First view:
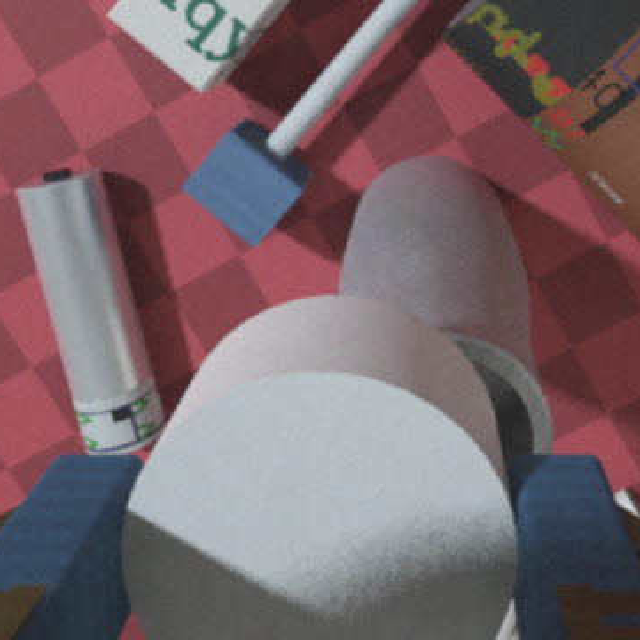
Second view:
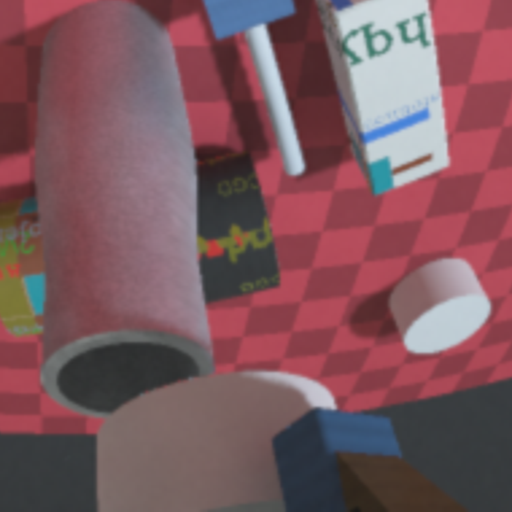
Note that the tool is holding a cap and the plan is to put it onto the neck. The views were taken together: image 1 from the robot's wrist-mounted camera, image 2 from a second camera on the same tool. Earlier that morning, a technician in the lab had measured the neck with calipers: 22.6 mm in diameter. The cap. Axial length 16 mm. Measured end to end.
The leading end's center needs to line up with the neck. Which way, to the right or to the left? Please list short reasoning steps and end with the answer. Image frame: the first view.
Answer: Leading end at [338, 447], neck at [441, 442]
Gap along the axis ≈ 11.7 mm
Pushed straight on, it lands at [348, 389]
Its miss has a component of 95.4 px to the left
Scale that way ≈ 10.07 px/mm
Offset = 95.4 / 10.07 = 9.5 mm
Answer: Right
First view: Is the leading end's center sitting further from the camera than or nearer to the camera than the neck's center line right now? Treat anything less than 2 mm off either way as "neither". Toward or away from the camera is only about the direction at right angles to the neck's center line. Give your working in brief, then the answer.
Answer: The first view: leading end at [338, 447], neck at [441, 442]
The second view: leading end at [216, 431], neck at [128, 380]
Let g be the gap along the axis, d the offset away from the first view's camera, and s the offset to the right in the first view
s ≈ -9.5 mm
In the first view it looks 0.0 mm out along the axis: 0.46 g + 0.88 d + 0.09 s = 0.0
In the second view it looks 7.4 mm out along the axis: 0.84 g - 0.32 d + 0.43 s = 7.4
Solving: g = 11.7 mm, d = -5.1 mm
Answer: Nearer
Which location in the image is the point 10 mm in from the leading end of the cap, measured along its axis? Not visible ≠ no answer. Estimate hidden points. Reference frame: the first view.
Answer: [327, 512]
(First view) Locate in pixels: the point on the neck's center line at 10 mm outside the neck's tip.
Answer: [444, 497]
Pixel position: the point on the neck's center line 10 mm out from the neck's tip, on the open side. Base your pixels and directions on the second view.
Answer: [132, 444]
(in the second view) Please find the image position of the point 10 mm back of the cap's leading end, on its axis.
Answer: [227, 503]
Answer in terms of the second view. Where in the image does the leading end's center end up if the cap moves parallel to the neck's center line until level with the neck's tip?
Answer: [205, 355]
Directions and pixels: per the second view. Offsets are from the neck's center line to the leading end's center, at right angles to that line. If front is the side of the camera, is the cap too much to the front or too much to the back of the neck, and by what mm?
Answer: Too much to the front, 4.0 mm.
